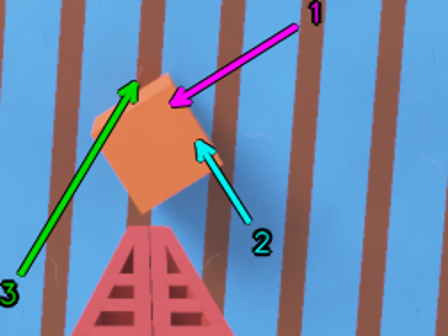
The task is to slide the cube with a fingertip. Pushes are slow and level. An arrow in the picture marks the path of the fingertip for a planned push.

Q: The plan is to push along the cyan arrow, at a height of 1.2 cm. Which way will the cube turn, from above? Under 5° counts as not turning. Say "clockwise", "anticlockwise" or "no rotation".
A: anticlockwise
